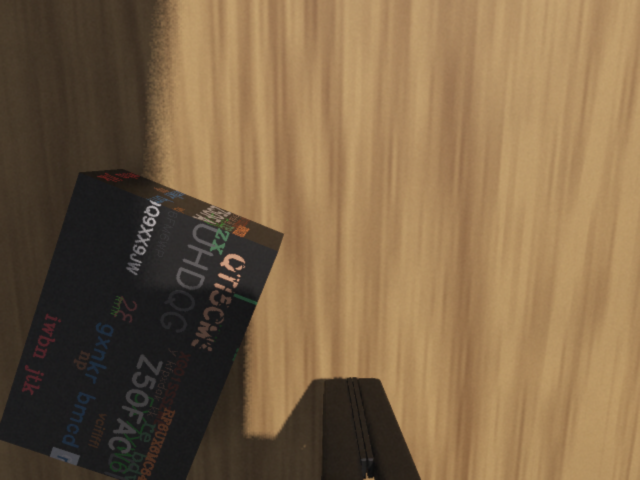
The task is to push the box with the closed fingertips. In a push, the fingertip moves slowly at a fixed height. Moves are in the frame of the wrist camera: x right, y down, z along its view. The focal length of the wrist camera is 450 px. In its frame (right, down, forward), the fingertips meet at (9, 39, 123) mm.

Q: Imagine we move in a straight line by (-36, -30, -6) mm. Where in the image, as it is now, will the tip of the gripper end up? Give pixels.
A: (214, 277)

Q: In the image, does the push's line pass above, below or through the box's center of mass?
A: Above it

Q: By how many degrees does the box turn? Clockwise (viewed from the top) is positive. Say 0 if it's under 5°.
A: -25

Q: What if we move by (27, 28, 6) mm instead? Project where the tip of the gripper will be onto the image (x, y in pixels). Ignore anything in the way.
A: (446, 474)
